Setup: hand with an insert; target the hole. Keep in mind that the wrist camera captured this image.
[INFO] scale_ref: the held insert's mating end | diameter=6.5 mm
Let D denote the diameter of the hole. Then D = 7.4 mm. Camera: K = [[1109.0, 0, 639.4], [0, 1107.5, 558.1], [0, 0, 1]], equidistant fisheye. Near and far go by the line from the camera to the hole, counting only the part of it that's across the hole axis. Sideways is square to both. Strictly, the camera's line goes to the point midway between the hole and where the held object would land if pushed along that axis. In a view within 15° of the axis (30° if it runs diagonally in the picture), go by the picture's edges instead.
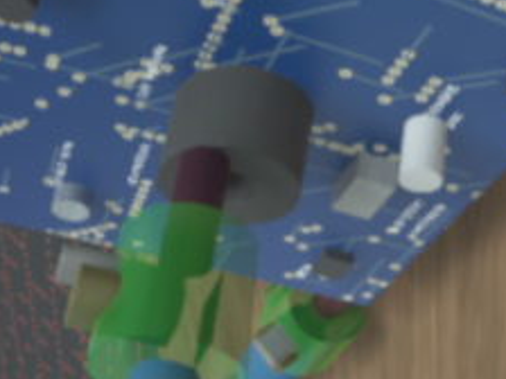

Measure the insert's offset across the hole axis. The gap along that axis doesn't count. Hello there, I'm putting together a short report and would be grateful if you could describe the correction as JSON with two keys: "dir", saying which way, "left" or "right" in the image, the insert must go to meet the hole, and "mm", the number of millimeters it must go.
{"dir": "right", "mm": 4}
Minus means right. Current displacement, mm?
4 mm
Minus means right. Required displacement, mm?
-4 mm
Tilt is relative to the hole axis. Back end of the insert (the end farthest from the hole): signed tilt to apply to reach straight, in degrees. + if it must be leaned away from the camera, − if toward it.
3°
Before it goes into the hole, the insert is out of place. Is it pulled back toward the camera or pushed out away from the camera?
Pulled back
